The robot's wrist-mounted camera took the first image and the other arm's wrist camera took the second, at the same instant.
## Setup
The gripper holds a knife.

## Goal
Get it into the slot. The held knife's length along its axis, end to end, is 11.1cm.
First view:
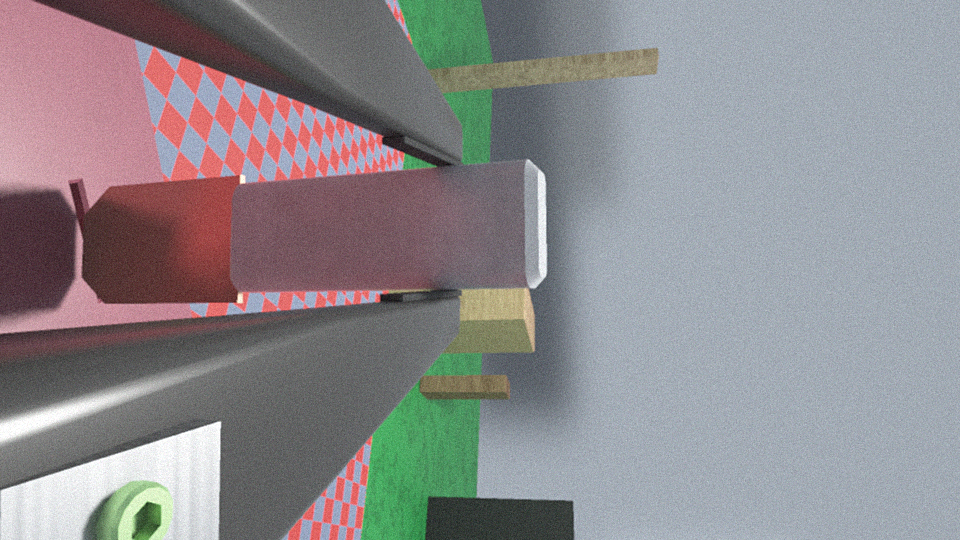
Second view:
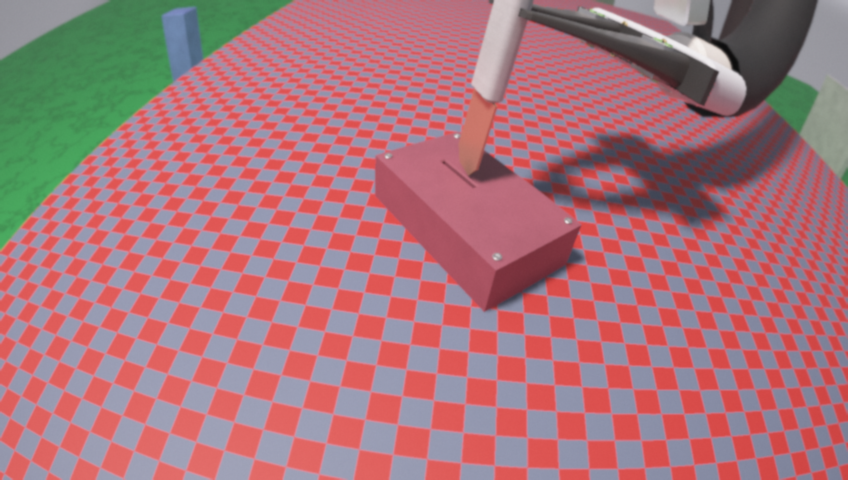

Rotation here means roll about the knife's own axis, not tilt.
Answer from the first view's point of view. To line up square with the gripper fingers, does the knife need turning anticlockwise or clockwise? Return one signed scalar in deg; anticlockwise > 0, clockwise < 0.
3
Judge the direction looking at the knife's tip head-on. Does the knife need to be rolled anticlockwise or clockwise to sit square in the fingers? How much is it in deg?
3° clockwise
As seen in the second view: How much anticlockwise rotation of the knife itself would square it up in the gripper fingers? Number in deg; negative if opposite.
3
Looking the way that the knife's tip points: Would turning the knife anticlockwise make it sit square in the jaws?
Yes
